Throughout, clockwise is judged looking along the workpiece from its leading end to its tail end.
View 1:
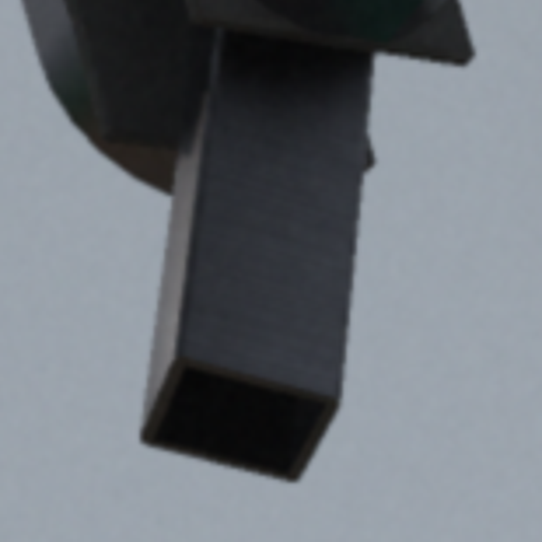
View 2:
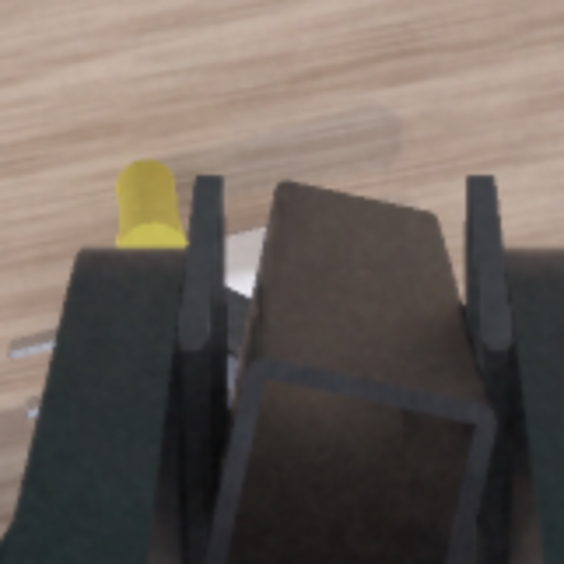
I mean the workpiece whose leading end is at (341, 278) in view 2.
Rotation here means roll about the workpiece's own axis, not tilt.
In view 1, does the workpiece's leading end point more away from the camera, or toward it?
Toward

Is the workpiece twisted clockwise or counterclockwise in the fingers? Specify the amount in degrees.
Counterclockwise, 12.3°

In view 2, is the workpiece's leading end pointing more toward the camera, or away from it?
Away
